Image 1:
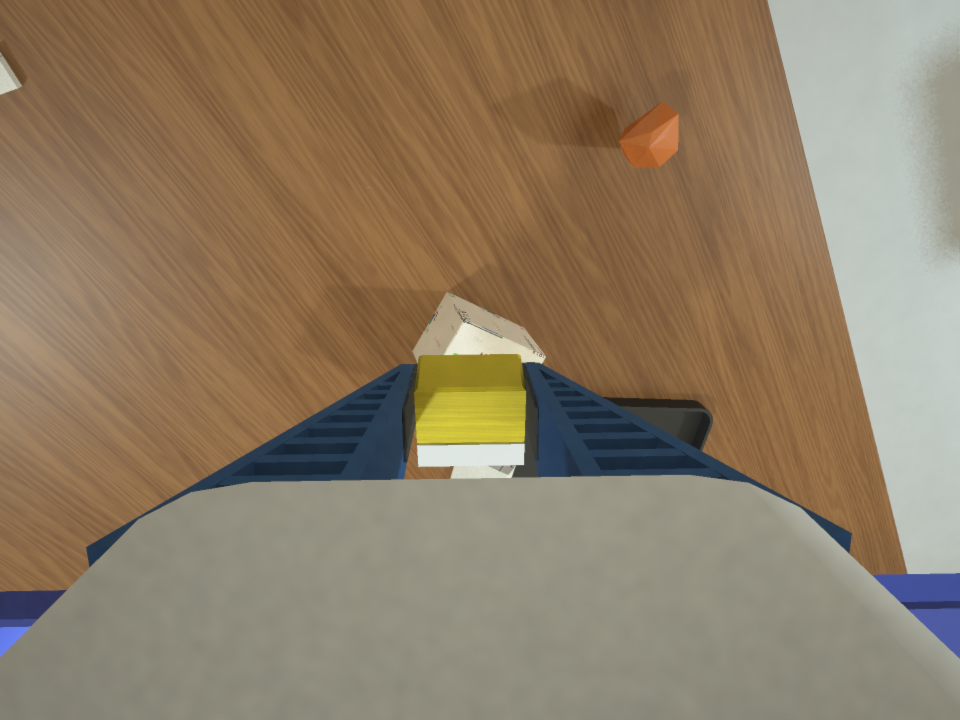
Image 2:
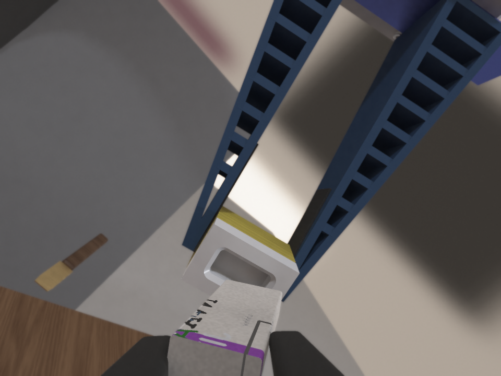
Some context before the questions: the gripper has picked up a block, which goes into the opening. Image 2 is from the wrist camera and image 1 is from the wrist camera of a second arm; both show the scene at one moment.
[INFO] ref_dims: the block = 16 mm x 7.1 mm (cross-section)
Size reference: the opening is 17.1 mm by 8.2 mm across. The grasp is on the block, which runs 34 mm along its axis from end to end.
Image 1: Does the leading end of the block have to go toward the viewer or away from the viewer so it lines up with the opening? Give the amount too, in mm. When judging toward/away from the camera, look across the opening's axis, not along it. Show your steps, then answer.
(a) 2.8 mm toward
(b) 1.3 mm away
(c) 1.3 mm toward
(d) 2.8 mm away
Image 1: leading end at (487,458), opening at (470,444)
Image 2: leading end at (251,297), opening at (240,276)
Let g be the gap along the axis, d the offset away from image 1's camera, and s the offset to the right in image 1
s ≈ 4.6 mm
In image 1 it looks 3.9 mm out along the axis: 0.81 g - 0.58 d + 0.01 s = 3.9
In image 2 it looks 5.4 mm out along the axis: 0.44 g + 0.8 d + 0.41 s = 5.4
Solving: g = 5.7 mm, d = 1.3 mm
Final answer: c

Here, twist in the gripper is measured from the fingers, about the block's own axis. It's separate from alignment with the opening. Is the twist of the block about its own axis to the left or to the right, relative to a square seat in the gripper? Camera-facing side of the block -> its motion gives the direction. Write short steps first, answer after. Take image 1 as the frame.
Across its leading end, its midline runs from (462,446) to (512,469)
Square in the fingers, that would run from (464,445) to (510,471)
So it's rolled about 10° to the right
Final answer: right

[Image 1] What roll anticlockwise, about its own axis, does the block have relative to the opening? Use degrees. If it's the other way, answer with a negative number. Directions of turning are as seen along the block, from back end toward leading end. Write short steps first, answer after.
Across its leading end, its midline runs from (462,446) to (512,469)
Matched to the opening, that would run from (460,452) to (514,463)
So it's rolled about 24° anticlockwise
Final answer: 24

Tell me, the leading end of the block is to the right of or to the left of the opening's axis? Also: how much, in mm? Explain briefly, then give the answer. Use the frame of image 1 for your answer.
Leading end at (487,458), opening at (470,444)
Gap along the axis ≈ 5.7 mm
Pushed straight in, it lands at (487,441)
Its miss has a component of 16.3 px to the right
Scale that way ≈ 3.56 px/mm
Offset = 16.3 / 3.56 = 4.6 mm
Final answer: 4.6 mm right

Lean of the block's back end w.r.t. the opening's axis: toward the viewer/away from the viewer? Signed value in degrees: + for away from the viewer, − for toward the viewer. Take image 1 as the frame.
-3

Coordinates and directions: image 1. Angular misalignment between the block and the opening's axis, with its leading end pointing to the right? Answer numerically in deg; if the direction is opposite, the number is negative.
15
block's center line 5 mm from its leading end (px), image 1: (482,472)
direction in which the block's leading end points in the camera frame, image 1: [0.26, -0.87, -0.41]
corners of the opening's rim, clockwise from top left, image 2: (221,250), (272,279), (258,301), (207,273)
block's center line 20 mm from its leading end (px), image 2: (233,330)
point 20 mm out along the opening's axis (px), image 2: (237,317)
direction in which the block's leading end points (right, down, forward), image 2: [0.20, 0.01, 0.98]
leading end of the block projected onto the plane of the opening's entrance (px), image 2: (251,287)

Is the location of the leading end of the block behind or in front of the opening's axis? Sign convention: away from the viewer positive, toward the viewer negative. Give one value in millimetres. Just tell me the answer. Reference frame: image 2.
3.4

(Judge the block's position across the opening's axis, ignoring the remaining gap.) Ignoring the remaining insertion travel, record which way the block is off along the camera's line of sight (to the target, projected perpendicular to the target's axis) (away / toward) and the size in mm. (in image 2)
Away, 3.4 mm
